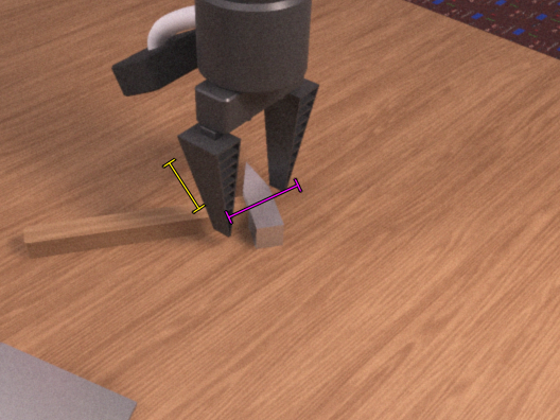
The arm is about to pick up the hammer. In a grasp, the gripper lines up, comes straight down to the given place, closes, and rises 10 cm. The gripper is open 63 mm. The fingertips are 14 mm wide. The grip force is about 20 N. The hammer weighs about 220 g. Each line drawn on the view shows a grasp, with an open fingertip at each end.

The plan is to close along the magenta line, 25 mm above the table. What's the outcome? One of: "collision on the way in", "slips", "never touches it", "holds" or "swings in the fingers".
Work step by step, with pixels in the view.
Open fingertips: [228, 217] and [297, 185]
Way in: clear.
Between the pads: nothing. They close 5 mm short of it.
Answer: never touches it
